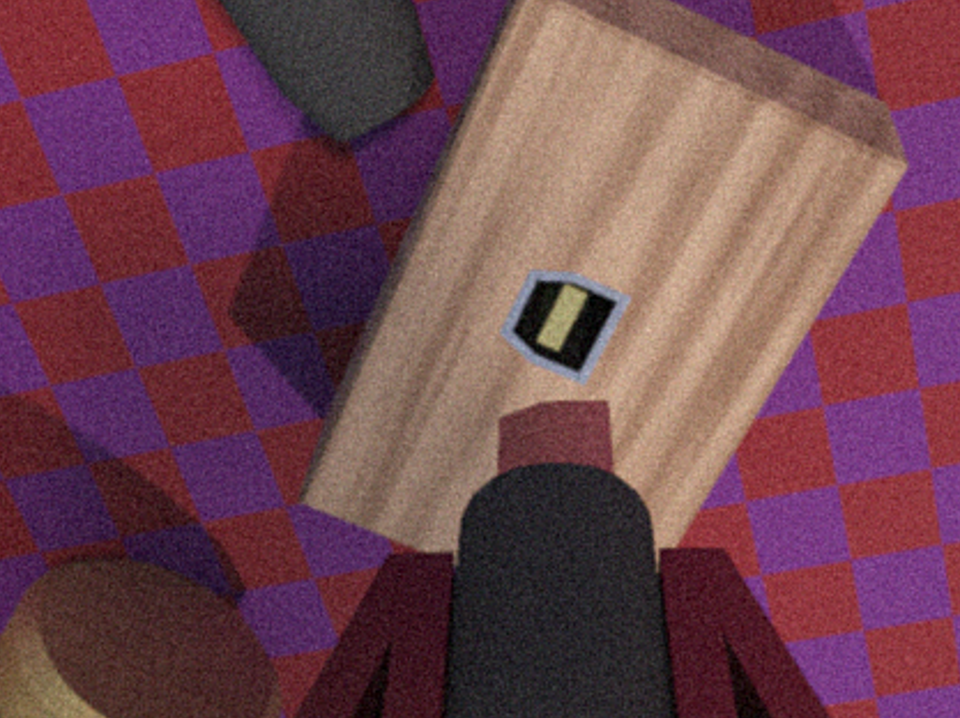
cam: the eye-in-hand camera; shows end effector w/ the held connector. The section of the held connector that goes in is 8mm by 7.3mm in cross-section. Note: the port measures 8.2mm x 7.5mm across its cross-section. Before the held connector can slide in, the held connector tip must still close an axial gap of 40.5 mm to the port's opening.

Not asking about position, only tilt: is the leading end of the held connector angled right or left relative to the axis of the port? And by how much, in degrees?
left, 4°

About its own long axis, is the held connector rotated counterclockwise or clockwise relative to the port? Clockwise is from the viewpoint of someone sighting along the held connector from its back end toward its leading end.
counterclockwise

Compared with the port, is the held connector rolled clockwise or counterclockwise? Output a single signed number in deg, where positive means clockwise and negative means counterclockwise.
-25

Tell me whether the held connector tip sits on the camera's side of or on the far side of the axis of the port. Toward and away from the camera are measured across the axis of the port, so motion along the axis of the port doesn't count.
camera's side

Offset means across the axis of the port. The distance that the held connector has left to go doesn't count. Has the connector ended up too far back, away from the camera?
No

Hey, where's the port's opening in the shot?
[561, 321]

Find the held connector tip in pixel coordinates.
[554, 450]

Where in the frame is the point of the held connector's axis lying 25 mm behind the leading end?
[558, 693]

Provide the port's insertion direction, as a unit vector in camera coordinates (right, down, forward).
[0.06, -0.54, 0.84]

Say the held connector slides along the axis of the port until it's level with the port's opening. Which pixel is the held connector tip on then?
[577, 216]

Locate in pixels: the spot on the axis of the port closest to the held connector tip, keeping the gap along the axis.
[535, 574]

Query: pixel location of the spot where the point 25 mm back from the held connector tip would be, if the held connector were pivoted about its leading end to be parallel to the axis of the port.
[531, 682]

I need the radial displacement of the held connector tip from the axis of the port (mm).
10 mm

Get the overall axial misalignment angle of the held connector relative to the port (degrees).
4°
